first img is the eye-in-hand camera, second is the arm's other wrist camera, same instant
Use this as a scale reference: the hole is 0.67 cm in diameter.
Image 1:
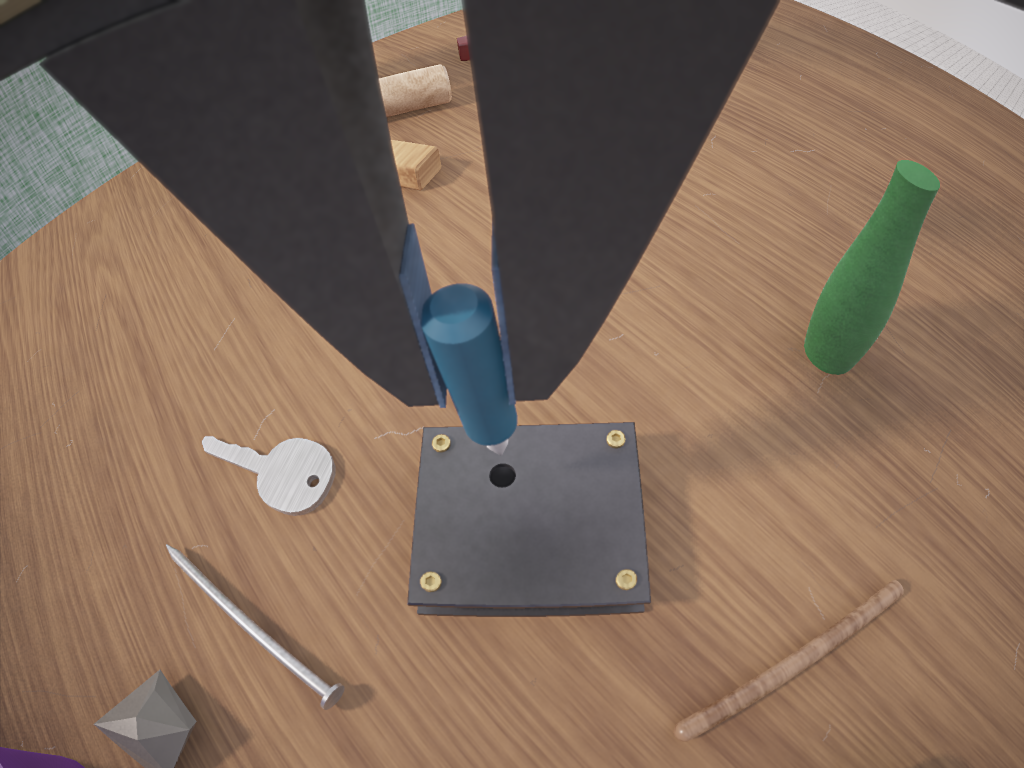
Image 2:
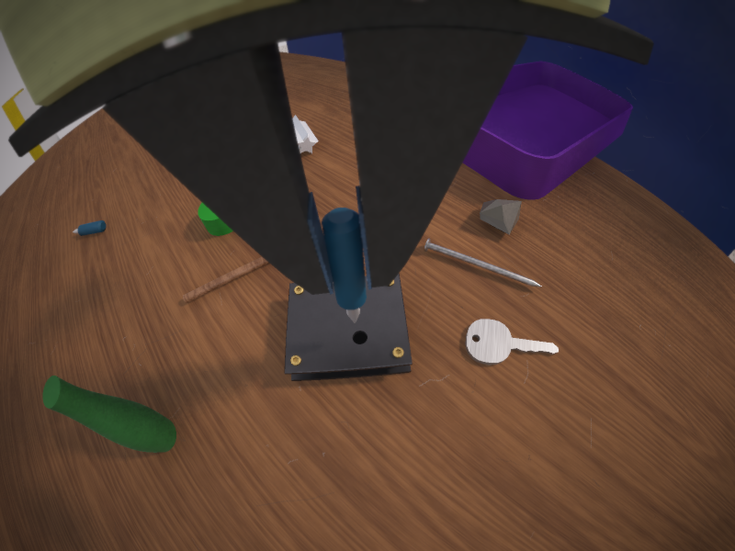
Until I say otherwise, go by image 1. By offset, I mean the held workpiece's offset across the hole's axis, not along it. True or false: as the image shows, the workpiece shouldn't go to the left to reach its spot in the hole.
False

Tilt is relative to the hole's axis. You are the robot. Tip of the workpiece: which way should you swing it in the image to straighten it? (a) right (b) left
b

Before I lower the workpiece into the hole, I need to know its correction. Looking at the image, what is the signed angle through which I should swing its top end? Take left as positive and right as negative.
-2.9°

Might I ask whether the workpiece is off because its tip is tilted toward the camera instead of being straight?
No

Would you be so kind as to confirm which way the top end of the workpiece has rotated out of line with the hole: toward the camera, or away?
Toward

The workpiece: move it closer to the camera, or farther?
Farther

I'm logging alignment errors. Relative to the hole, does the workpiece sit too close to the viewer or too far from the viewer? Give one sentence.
It sits too close to the viewer.

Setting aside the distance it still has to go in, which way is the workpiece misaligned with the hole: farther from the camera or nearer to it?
Nearer
